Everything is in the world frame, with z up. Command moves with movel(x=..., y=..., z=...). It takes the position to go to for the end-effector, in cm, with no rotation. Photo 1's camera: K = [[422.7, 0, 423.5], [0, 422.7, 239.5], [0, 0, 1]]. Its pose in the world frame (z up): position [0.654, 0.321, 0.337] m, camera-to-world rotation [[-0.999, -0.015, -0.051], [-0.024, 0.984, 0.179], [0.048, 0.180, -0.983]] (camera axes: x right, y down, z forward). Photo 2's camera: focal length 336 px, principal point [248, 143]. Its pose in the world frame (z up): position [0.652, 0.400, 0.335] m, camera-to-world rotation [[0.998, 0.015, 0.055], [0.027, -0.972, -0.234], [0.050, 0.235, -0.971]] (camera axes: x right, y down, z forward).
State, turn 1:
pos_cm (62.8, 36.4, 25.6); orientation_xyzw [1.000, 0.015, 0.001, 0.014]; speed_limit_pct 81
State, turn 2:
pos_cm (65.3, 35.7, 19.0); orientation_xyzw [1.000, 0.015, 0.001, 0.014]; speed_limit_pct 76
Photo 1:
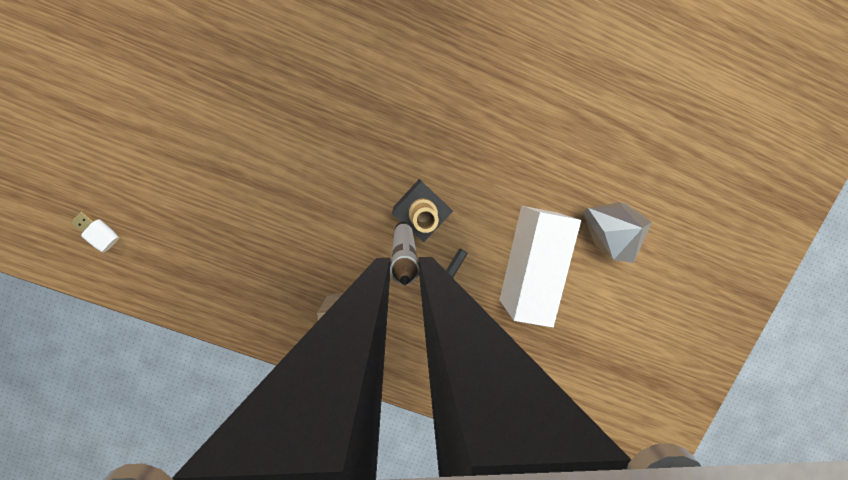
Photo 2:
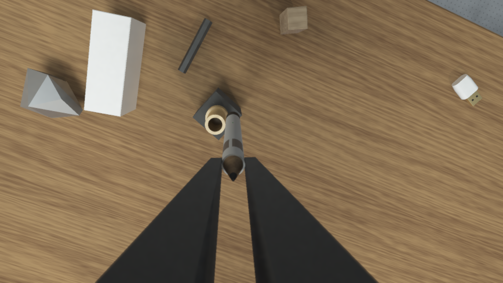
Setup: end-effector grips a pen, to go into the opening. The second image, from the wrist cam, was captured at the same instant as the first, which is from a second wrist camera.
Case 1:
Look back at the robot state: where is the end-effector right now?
(65.3, 35.7, 19.0)
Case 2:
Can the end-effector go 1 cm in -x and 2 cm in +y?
movel(x=64.3, y=37.7, z=19.0)
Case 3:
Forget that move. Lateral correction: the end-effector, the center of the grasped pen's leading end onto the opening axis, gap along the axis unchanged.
movel(x=64.0, y=35.1, z=19.0)
